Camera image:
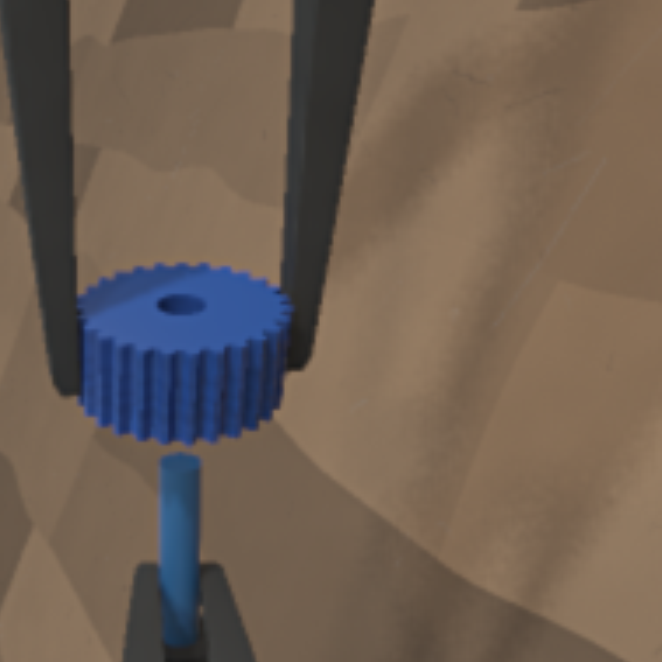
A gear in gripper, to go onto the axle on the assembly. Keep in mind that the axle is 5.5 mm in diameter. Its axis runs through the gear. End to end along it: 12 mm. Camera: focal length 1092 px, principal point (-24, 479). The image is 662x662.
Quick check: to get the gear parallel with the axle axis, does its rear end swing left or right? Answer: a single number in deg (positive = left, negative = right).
2

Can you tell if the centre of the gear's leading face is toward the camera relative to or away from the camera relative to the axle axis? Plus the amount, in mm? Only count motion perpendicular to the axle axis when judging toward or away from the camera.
away, 2 mm

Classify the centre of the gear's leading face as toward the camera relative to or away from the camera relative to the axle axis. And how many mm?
away, 2 mm

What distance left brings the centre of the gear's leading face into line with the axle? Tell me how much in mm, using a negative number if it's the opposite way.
0

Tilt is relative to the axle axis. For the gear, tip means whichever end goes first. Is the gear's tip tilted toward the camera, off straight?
No.

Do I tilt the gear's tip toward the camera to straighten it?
Yes.

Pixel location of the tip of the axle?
(180, 462)

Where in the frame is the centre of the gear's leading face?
(177, 391)

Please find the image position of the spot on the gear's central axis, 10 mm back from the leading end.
(180, 319)

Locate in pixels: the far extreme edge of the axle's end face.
(180, 452)

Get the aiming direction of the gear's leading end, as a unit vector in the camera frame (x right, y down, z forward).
[0.07, 0.83, 0.56]

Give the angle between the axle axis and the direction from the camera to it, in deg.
63°

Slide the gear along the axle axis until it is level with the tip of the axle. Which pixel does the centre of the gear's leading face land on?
(177, 456)

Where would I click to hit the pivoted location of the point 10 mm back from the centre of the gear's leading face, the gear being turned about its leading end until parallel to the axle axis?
(178, 316)
